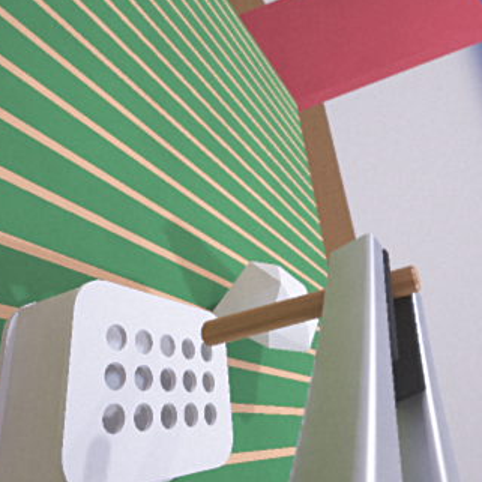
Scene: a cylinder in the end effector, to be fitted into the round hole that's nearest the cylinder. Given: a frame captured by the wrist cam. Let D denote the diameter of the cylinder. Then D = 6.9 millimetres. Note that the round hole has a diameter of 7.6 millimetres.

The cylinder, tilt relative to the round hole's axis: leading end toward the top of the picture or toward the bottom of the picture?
up

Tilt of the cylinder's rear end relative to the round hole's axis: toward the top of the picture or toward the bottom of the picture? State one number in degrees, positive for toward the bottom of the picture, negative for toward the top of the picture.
3

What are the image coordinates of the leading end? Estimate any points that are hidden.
(206, 334)

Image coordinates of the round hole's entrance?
(115, 376)

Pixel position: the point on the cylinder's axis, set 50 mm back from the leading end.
(384, 286)

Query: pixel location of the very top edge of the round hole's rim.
(112, 362)

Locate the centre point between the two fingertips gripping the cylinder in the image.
(377, 275)

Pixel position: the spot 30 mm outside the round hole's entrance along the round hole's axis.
(214, 343)

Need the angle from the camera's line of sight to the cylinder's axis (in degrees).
58°

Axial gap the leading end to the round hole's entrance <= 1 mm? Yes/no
no

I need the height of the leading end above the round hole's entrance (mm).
28.7 mm

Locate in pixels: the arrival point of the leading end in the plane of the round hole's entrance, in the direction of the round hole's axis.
(112, 366)

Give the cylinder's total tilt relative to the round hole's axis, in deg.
3°
